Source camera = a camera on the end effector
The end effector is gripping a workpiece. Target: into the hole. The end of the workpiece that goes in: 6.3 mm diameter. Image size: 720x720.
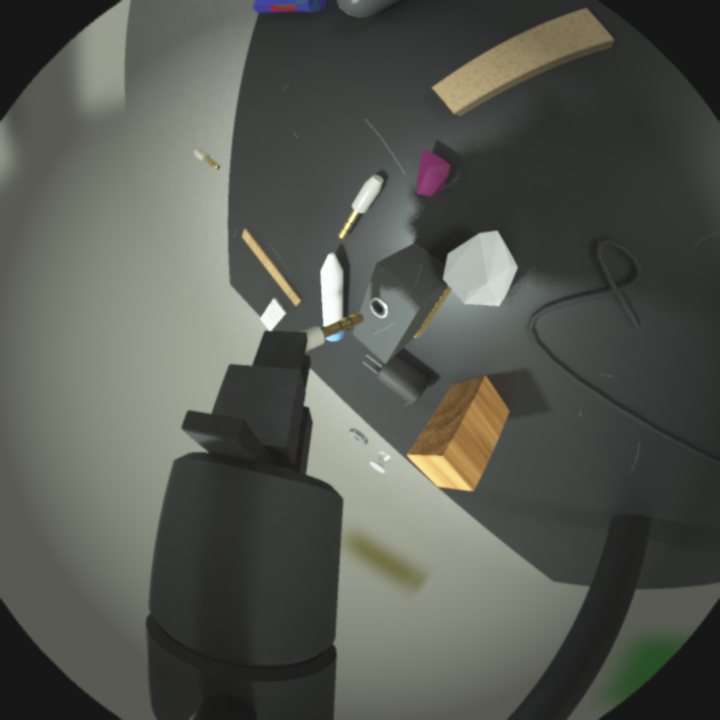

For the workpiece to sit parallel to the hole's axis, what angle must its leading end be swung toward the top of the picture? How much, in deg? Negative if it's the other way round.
+11
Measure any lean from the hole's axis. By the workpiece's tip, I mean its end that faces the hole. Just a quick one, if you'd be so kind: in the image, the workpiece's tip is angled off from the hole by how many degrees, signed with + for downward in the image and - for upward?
+11°
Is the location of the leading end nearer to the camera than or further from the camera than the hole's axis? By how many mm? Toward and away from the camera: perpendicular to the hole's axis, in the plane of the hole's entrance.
Further, 5.6 mm
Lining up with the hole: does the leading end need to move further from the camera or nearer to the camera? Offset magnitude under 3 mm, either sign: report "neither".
Nearer
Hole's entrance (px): (378, 308)
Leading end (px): (361, 316)
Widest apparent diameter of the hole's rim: 12 px
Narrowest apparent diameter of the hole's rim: 7 px
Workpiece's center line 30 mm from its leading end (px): (318, 334)
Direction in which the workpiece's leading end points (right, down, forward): [0.75, -0.40, 0.52]
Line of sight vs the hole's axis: 51 deg
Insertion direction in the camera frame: [0.66, -0.57, 0.49]
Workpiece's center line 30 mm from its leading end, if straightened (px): (324, 344)
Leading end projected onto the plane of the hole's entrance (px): (371, 309)
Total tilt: 11 deg
